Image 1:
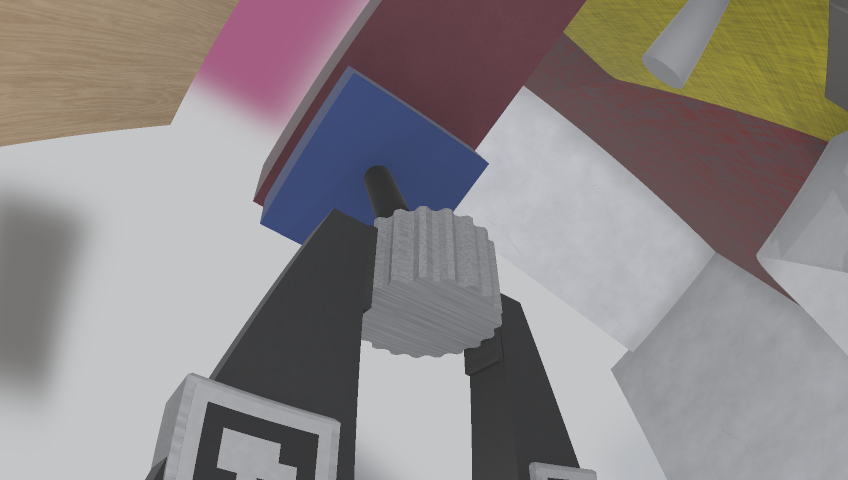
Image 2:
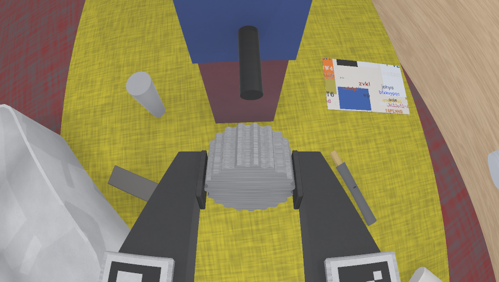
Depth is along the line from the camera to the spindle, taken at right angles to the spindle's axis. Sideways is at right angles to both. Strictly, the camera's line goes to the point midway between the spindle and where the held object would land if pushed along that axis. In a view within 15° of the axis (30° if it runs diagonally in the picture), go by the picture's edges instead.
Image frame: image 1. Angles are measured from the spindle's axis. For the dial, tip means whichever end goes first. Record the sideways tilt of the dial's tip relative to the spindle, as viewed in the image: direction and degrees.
Right, 18.8°
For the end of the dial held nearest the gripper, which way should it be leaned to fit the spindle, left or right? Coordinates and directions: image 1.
right
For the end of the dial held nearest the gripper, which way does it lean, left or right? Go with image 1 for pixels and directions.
left
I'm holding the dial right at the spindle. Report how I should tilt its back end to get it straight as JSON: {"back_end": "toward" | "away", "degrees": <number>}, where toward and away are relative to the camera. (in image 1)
{"back_end": "toward", "degrees": 16.3}
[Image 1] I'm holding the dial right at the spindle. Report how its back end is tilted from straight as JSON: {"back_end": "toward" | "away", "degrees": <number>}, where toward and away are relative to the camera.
{"back_end": "away", "degrees": 16.3}
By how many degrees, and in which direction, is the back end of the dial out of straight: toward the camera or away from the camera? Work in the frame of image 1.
16.3°, away from the camera
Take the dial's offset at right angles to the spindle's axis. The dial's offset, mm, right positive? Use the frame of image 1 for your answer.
2 mm
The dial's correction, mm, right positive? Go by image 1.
-2 mm
